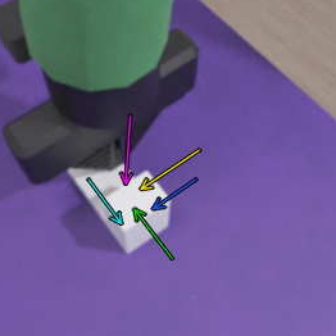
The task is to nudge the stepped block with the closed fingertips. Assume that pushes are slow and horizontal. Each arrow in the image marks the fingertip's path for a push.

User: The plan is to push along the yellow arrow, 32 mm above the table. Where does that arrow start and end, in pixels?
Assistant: From (199, 150) to (141, 189)

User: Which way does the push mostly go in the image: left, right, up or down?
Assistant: left

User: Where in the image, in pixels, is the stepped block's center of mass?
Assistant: (127, 204)

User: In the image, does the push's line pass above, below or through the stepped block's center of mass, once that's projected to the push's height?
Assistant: Through it

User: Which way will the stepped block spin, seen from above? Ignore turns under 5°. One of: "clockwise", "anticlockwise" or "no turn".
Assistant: no turn
